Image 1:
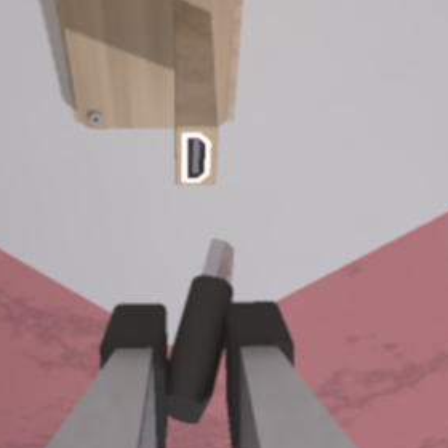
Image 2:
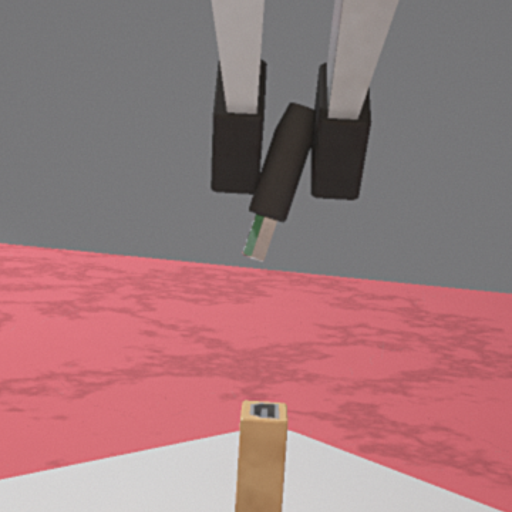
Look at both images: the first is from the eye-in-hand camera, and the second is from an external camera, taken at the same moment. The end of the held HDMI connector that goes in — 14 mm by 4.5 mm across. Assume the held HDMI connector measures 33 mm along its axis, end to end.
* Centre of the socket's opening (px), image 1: (196, 158)
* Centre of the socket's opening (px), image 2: (264, 410)
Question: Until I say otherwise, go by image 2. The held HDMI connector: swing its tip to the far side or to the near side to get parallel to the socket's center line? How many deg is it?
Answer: Far side, 2 degrees
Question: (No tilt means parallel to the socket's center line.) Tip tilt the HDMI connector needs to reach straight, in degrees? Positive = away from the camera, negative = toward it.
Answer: +2°
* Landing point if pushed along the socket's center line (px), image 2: (242, 413)
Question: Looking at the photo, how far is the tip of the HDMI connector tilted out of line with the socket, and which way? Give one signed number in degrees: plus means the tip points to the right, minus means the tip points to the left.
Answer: -15°
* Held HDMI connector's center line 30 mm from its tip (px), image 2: (298, 120)
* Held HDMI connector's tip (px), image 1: (222, 260)
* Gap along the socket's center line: 33.8 mm
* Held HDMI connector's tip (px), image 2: (252, 257)
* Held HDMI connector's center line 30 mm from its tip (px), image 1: (186, 396)
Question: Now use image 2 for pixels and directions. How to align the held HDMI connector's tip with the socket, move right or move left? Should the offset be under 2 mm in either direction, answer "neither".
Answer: Right
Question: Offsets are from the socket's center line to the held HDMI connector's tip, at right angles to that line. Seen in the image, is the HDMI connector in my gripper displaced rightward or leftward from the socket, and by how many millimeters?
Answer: Leftward, 4.7 mm
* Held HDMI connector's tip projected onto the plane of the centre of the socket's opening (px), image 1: (216, 143)
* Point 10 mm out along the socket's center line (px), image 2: (267, 365)
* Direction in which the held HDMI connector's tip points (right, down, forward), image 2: [-0.31, 0.94, 0.12]
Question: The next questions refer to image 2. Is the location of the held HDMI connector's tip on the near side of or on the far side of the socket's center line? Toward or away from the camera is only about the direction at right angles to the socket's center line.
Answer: Near side
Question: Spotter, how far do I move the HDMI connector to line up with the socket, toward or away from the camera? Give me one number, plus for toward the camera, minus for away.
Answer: -4.9 mm
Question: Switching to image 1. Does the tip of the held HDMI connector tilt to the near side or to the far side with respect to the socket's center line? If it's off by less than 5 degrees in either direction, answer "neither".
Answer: neither
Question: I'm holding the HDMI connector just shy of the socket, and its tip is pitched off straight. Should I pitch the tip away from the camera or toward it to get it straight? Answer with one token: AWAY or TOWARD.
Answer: AWAY
